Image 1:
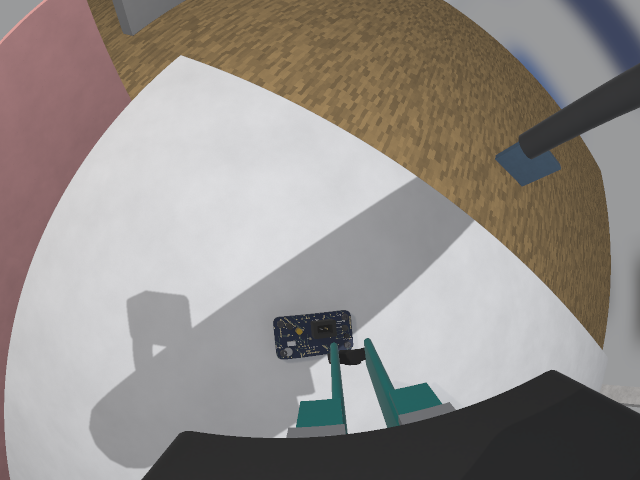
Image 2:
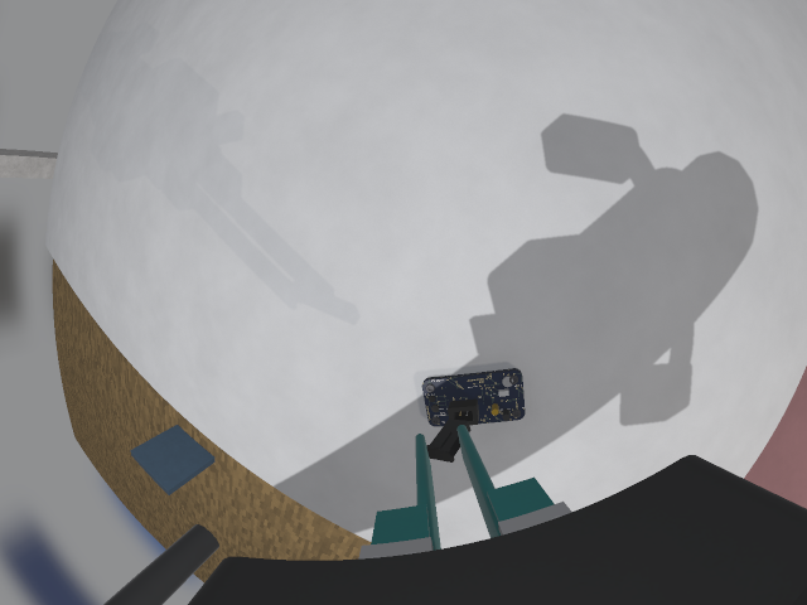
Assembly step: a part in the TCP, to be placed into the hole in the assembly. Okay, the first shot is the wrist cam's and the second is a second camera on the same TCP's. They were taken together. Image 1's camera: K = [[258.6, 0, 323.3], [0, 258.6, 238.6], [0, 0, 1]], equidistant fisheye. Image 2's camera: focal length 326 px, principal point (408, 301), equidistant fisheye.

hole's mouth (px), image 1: (325, 329)
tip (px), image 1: (335, 356)
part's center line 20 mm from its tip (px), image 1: (355, 356)
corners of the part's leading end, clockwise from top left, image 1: (326, 354), (340, 349), (343, 359), (328, 364)
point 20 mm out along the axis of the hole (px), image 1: (332, 333)
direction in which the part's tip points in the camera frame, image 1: [-0.54, 0.37, 0.75]
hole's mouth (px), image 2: (463, 416)
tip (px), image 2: (459, 424)
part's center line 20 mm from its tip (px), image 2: (441, 451)
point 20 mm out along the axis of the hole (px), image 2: (459, 433)
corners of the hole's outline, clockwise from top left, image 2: (452, 412), (472, 410), (473, 420), (454, 422)
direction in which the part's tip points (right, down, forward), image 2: [0.53, -0.37, 0.77]
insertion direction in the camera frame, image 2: [0.25, -0.15, 0.96]
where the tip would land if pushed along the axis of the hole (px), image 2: (466, 397)
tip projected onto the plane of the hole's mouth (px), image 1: (322, 346)

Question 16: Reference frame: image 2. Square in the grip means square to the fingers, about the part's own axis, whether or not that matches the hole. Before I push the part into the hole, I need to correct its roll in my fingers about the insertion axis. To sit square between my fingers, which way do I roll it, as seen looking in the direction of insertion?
Clockwise

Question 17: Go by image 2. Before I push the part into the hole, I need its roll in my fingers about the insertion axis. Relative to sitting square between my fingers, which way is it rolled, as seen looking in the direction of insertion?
Counterclockwise

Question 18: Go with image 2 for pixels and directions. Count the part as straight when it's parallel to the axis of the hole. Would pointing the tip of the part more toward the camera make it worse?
Yes

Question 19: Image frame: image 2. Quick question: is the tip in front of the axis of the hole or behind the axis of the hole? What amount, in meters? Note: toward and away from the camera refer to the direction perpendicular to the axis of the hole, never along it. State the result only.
in front, 0.0135 m

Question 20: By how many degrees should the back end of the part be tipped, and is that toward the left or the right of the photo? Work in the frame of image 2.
16°, toward the right.

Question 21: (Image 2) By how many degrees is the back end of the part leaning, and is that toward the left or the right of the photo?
16°, toward the left.

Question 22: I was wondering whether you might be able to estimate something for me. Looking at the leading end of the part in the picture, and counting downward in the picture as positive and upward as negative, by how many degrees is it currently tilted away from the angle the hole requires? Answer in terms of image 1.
+12°
